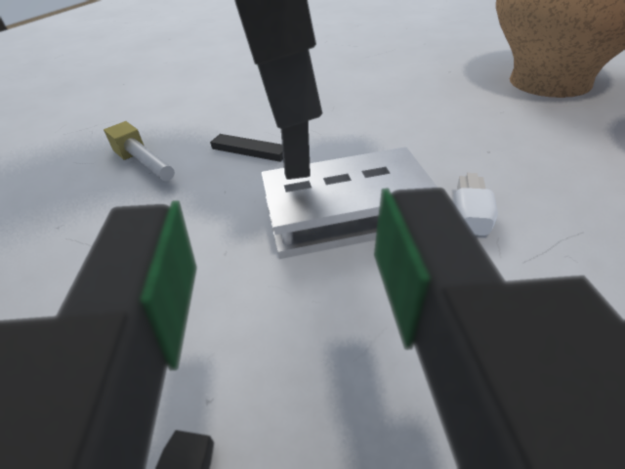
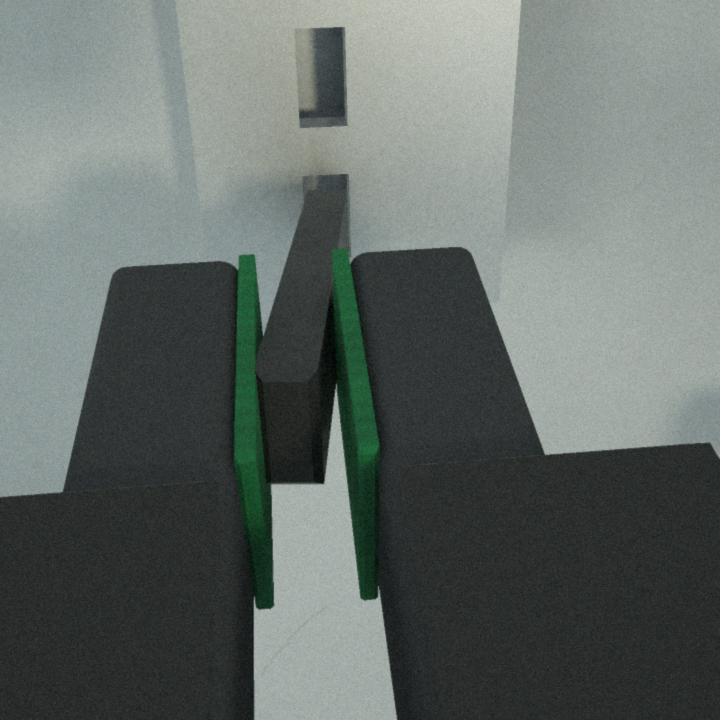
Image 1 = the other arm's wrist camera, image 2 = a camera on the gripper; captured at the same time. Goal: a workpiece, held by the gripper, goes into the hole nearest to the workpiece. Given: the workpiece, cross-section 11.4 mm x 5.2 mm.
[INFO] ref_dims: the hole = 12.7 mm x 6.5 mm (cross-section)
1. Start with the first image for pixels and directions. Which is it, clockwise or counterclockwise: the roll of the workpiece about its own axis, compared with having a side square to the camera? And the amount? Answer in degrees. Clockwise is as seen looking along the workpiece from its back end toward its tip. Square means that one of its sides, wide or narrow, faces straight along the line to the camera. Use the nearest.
9° counterclockwise
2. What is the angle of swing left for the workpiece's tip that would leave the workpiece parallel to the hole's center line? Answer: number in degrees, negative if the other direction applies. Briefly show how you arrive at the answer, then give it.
Tip at (297, 177)
20 mm back along its center line: (294, 135)
If it were straight, that would be at (293, 137)
The difference has a component of 2.1 px right
At about 2.31 px/mm, that's 2.1 / 2.31 = 0.9 mm
Its back end leans asin(0.9 / 20) = 3° that way, so its tip points left
Answer: -3
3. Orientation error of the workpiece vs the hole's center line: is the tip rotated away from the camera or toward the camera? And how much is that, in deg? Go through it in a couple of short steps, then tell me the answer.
If it were straight, the workpiece would be seen about 56° from end-on
It's seen about 64° from end-on
Its back end leans 64 - 56 = 8° away from the camera, so its tip points toward the camera
Answer: 8° toward
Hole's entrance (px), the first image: (297, 186)
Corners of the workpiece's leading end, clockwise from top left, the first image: (286, 176), (307, 174), (308, 177), (287, 180)
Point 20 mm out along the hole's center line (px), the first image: (293, 148)
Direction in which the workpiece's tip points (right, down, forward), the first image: [0.03, 0.81, 0.58]
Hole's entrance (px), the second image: (327, 217)
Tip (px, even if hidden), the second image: (329, 228)
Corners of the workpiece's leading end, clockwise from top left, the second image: (314, 194), (341, 193), (344, 262), (318, 262)
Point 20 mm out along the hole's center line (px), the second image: (337, 277)
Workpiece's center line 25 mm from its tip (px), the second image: (315, 301)
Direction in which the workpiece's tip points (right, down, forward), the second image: [0.03, -0.46, 0.89]
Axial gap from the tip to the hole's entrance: 5.1 mm
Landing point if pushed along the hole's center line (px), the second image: (327, 215)
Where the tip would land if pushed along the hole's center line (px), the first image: (298, 186)
